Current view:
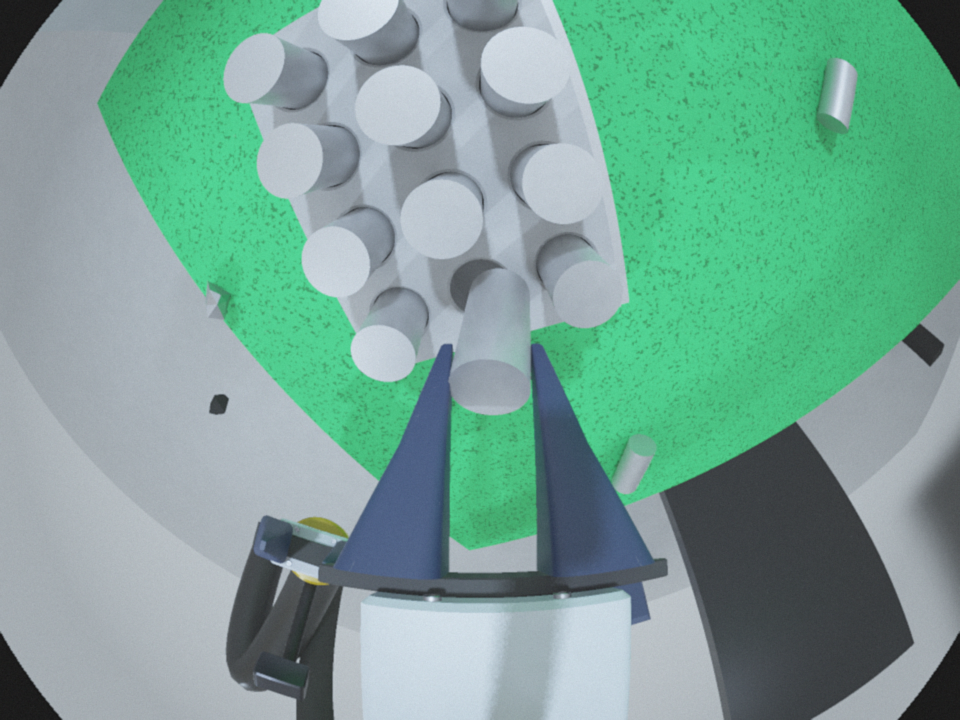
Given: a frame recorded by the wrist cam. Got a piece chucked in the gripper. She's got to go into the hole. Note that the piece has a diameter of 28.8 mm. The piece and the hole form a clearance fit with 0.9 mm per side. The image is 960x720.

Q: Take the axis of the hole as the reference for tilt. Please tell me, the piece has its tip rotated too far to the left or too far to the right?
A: Too far to the right.
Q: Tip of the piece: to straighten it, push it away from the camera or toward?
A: Away
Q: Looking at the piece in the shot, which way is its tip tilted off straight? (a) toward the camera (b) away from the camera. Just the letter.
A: a
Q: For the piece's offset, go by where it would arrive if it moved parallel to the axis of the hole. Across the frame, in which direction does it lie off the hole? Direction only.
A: right
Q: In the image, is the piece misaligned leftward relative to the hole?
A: No
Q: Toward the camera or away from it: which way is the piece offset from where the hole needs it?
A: Away
